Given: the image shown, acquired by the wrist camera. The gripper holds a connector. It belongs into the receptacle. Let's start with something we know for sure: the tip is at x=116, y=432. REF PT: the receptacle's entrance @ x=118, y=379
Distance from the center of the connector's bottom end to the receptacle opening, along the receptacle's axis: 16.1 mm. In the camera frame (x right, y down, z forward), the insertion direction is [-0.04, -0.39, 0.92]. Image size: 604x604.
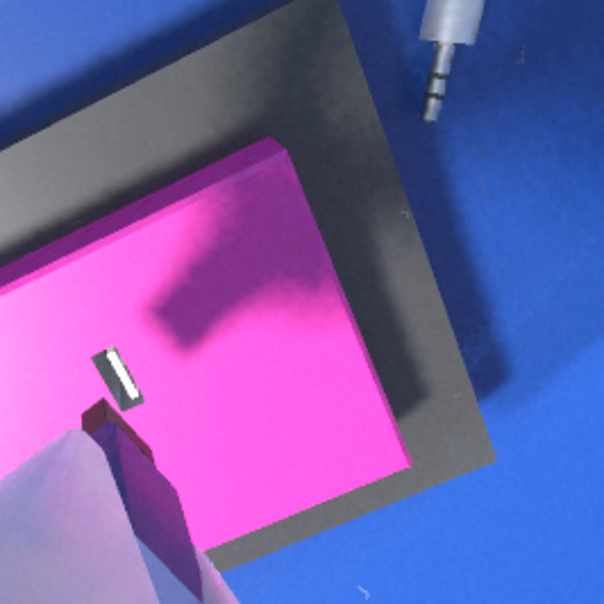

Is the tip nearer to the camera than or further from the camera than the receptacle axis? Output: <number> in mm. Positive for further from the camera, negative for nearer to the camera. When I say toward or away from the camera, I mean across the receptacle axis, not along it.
0.5
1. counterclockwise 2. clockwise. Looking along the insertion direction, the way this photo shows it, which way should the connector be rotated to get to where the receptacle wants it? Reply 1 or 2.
2
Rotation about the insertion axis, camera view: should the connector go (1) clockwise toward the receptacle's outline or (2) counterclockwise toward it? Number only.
1
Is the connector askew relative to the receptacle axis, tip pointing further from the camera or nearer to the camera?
Further
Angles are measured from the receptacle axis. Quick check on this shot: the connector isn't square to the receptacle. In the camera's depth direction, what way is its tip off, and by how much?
Away from the camera, 5°
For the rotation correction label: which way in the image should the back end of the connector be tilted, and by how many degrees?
Left, 4°
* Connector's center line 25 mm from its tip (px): x=132, y=527
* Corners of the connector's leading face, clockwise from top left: x=79, y=414, x=103, y=396, x=152, y=449, x=130, y=467
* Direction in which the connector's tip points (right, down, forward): [-0.10, -0.31, 0.95]
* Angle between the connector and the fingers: 8°
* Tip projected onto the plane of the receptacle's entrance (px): x=115, y=382
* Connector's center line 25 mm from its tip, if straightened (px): x=120, y=542
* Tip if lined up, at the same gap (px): x=120, y=429
